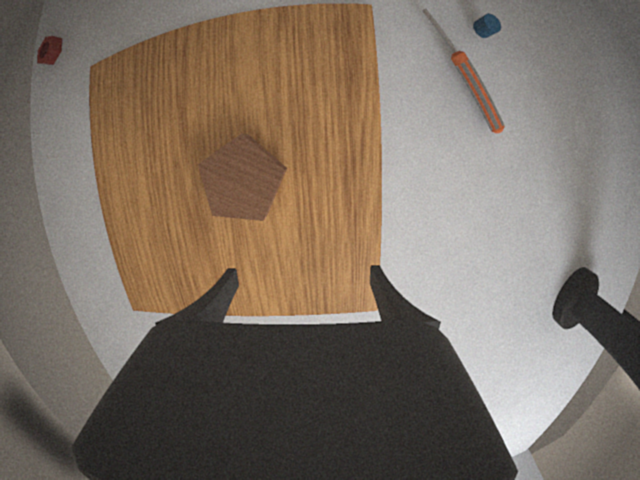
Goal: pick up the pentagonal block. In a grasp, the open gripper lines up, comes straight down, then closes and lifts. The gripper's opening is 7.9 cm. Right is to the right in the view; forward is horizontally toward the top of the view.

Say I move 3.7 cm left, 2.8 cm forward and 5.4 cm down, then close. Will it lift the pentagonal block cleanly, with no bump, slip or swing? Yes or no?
Yes
